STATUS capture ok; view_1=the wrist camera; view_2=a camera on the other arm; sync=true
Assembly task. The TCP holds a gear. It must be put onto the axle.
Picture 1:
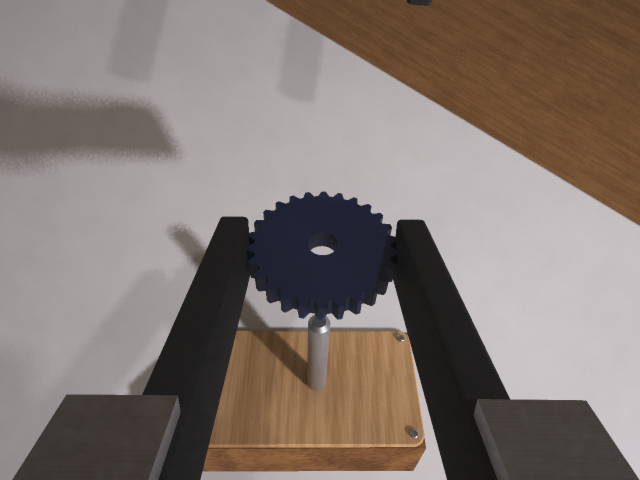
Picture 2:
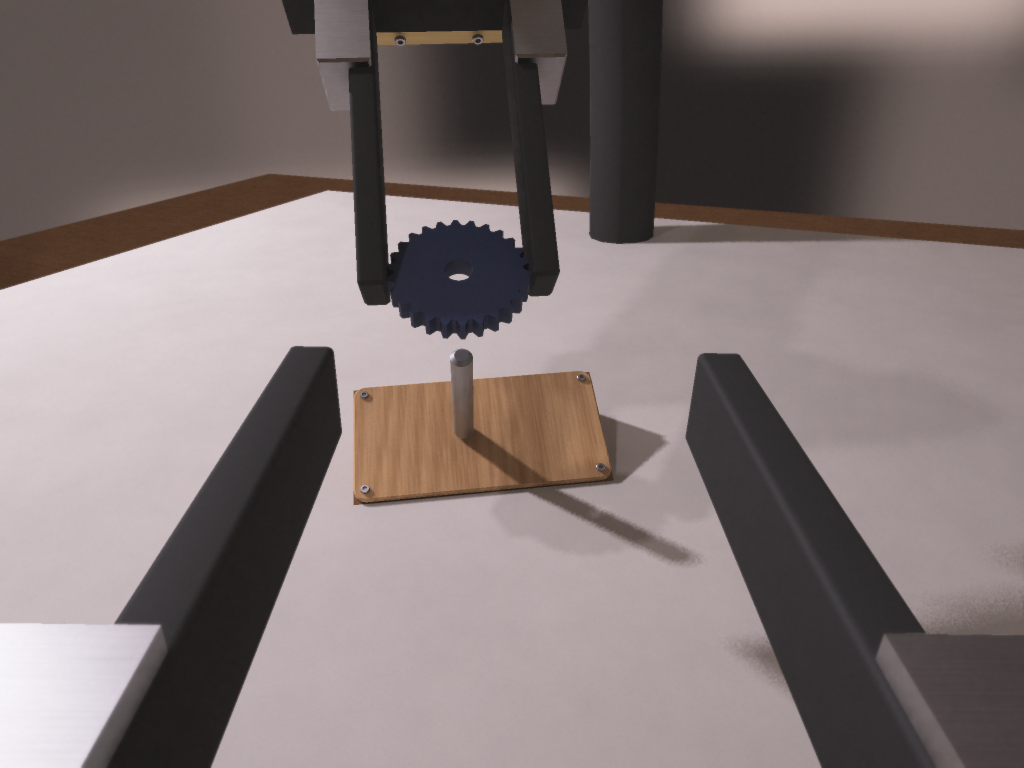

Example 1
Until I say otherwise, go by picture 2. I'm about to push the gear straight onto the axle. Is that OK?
Yes. It's lined up and straight, so guide it straight on.
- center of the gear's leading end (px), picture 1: [322, 257]
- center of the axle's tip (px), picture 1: [319, 321]
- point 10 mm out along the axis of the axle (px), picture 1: [319, 308]
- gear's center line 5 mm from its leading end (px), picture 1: [322, 248]
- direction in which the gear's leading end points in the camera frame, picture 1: [-0.02, 0.65, 0.76]
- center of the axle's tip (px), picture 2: [461, 355]
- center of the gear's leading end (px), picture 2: [459, 284]
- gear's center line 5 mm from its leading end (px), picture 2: [458, 274]
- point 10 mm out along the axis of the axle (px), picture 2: [460, 340]
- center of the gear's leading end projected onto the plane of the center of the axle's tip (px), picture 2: [461, 355]
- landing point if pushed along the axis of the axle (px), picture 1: [319, 321]
